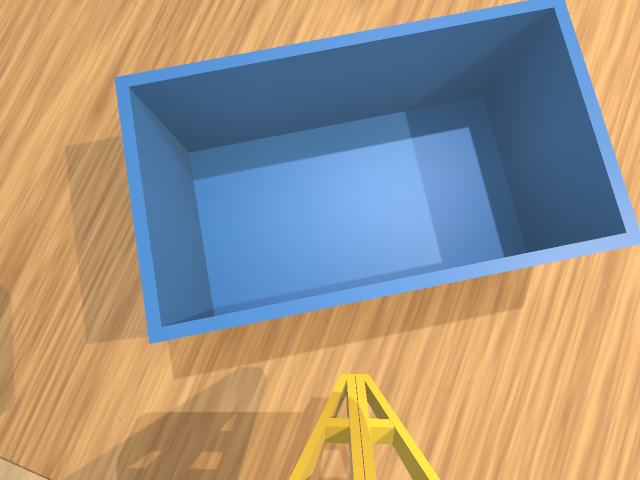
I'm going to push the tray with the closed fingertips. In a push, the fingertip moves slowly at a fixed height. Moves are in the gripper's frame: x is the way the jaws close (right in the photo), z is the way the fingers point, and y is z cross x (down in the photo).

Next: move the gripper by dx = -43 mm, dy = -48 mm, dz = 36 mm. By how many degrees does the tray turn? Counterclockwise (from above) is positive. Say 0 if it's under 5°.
-30

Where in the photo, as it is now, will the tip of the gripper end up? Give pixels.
(221, 183)
